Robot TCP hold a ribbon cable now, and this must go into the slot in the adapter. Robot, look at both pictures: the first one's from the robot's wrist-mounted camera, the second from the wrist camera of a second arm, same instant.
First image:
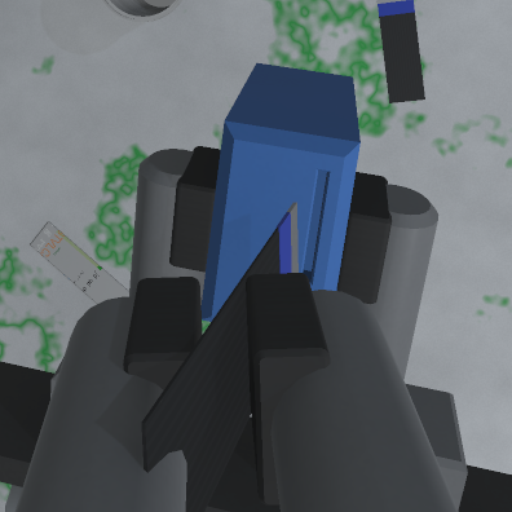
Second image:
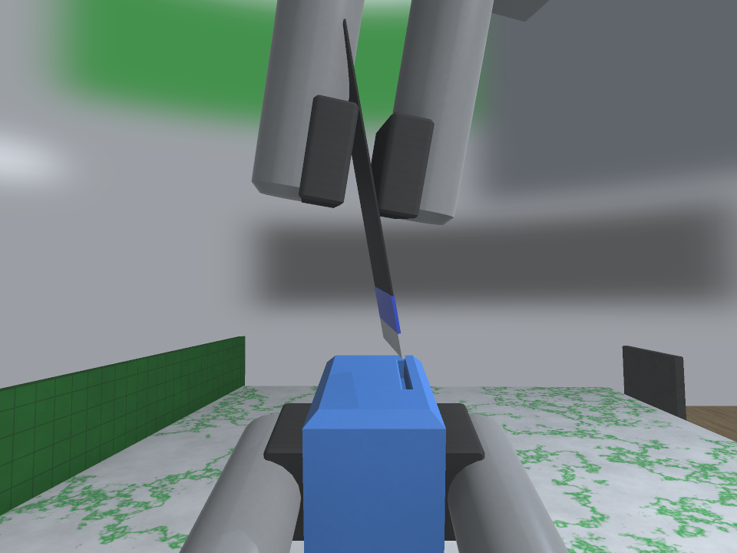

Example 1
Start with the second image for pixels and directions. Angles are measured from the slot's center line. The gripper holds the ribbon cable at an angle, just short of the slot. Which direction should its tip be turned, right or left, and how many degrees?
Left, 10 degrees
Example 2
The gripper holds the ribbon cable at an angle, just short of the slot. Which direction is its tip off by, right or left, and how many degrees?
Right, 10 degrees
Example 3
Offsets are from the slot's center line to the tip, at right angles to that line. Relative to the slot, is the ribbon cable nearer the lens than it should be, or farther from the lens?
Nearer
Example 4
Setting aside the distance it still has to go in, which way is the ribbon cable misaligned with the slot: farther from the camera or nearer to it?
Nearer
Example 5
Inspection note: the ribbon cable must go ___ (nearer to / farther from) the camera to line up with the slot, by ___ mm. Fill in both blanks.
Farther from, 2.8 mm
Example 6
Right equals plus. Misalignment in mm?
-1.8 mm
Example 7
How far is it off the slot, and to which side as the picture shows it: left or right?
1.8 mm to the left
